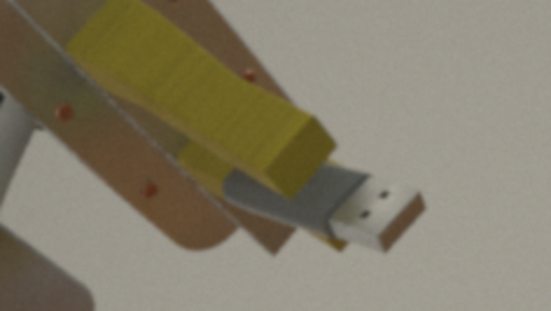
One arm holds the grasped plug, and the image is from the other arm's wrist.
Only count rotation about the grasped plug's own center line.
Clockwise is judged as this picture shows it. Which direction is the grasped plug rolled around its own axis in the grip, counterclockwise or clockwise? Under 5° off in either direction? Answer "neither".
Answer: clockwise
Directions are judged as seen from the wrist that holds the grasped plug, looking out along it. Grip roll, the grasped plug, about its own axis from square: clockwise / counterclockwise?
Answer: counterclockwise
